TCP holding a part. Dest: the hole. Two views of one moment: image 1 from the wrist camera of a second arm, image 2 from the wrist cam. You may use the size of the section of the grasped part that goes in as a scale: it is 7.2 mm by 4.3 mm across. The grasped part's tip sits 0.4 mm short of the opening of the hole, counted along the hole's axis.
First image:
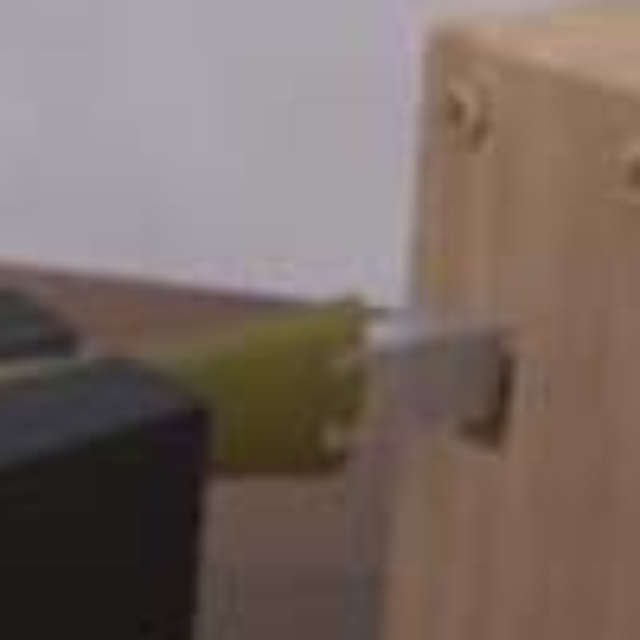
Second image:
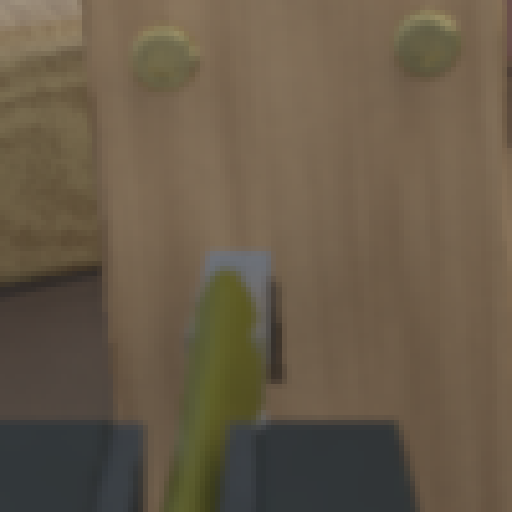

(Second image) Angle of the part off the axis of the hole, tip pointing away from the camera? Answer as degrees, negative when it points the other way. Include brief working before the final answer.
If it were straight, the part would be seen about 23° from end-on
It's seen about 19° from end-on
Its tail end leans 23 - 19 = 4° toward the camera, so its tip points away from the camera
Answer: 4

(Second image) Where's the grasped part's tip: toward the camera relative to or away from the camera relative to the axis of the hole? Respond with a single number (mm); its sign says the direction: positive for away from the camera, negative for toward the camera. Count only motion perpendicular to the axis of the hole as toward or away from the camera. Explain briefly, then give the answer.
The second image: tip at (240, 300), hole at (245, 333)
The first image: tip at (483, 362), hole at (485, 396)
Let g be the gap along the axis, d the offset away from the second image's camera, and s the offset to the right in the second image
s ≈ -0.5 mm
In the second image it looks -2.2 mm out along the axis: 0.4 g + 0.92 d = -2.2
In the first image it looks -0.5 mm out along the axis: 0.73 g + 0.4 d - 0.55 s = -0.5
Solving: g = 0.3 mm, d = -2.5 mm
Answer: -2.5

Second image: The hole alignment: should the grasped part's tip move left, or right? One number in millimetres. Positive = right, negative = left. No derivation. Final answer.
0.5

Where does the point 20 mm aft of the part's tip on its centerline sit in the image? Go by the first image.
(273, 396)

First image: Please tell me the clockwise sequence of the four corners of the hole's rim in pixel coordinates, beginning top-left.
(466, 336), (514, 355), (505, 455), (458, 435)

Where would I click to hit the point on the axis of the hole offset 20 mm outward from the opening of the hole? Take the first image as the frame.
(281, 451)

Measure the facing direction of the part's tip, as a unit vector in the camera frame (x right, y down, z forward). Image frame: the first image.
[0.71, -0.19, 0.68]

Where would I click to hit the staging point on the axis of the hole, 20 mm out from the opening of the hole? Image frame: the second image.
(234, 471)

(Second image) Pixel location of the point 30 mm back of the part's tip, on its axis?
(205, 486)

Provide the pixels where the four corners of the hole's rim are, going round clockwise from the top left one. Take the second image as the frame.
(206, 282), (277, 278), (284, 384), (213, 387)

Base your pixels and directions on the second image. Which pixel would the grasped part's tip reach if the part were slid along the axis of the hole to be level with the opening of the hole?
(240, 297)

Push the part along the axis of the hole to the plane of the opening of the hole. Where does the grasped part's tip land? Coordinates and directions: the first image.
(487, 361)
